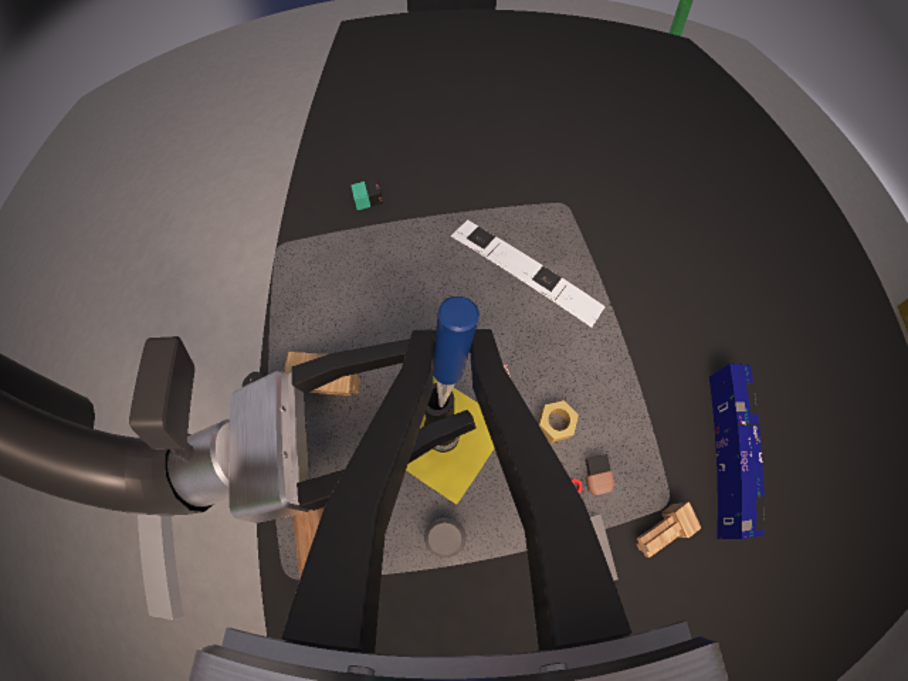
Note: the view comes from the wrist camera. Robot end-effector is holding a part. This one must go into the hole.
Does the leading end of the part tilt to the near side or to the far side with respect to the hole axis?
Near side
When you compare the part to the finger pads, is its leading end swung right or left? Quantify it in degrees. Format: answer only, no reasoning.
5.1 degrees left
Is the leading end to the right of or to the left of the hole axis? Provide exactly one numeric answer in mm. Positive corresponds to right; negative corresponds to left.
1.8
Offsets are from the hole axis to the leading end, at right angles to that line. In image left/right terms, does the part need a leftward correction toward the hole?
Yes
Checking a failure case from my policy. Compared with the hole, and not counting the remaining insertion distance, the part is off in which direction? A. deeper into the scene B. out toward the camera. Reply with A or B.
B
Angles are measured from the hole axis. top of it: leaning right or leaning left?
right
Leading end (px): (441, 405)
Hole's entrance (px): (437, 398)
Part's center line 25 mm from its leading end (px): (444, 390)
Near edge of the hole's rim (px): (439, 410)
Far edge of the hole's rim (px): (436, 388)
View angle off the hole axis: 16.2 degrees
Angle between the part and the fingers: 60.9 degrees
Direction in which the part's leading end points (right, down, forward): [-0.09, 0.46, 0.88]
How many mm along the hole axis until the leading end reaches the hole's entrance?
Unclear from this far: about 0 to 3 mm. A closer look would settle it.
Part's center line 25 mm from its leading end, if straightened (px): (439, 392)
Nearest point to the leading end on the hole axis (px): (437, 398)
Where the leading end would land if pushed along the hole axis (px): (441, 405)
